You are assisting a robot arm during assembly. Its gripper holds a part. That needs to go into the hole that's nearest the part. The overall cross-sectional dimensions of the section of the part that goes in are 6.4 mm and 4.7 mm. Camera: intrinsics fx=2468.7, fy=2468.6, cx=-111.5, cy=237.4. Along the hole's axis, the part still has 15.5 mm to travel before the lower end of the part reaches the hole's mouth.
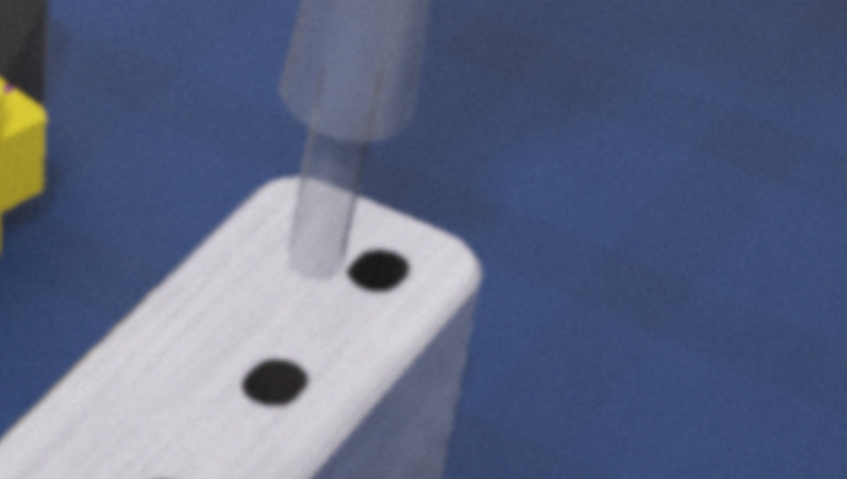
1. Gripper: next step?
Swing the part's back end 3 deg to the left and 7 deg toward the viewer, pivoting on its tip. Twist it 28 deg clockwise, as seen from its back end. Shift the part 1.9 mm to the left and 1.3 mm away from the viewer. Then guide it straight in.

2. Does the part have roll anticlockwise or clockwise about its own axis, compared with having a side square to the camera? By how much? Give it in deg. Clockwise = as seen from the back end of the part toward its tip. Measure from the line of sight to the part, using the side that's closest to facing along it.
Anticlockwise, 6 deg
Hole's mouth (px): [275, 382]
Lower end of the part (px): [314, 260]
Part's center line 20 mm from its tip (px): [355, 53]
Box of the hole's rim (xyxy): [240, 357, 309, 407]
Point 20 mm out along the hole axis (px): [298, 206]
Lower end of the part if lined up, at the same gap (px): [293, 247]
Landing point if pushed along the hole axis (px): [295, 395]
